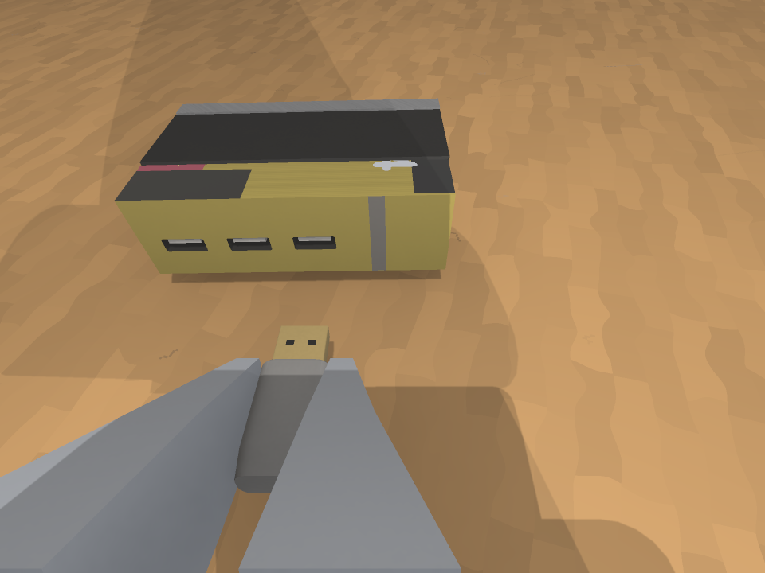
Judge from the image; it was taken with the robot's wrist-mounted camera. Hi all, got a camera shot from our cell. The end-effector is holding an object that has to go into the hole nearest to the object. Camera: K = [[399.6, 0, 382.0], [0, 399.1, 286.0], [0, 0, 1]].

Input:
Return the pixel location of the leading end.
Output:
(305,331)
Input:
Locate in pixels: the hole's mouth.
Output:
(314,243)
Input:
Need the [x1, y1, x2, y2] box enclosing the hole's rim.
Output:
[292, 236, 336, 249]
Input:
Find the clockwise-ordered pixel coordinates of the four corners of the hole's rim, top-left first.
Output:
(292,237), (334,236), (336,249), (295,249)
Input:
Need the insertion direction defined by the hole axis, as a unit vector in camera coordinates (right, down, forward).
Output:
[0.00, -0.74, 0.67]
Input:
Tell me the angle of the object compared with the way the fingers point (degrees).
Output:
25
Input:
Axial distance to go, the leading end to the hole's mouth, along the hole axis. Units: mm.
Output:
28.6 mm
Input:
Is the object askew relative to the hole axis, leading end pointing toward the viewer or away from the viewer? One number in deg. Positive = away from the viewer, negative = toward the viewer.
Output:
+6
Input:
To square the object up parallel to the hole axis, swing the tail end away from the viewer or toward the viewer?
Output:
Away
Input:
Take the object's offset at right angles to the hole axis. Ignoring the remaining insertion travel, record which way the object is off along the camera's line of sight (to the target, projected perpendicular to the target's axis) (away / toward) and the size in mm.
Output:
Away, 4.2 mm
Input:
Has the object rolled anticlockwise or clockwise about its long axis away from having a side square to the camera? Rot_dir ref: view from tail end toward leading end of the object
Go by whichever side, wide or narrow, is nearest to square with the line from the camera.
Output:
Anticlockwise
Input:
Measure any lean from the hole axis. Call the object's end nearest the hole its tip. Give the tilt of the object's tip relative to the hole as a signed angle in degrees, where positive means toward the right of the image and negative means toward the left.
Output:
+2°
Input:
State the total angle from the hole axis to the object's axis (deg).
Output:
6
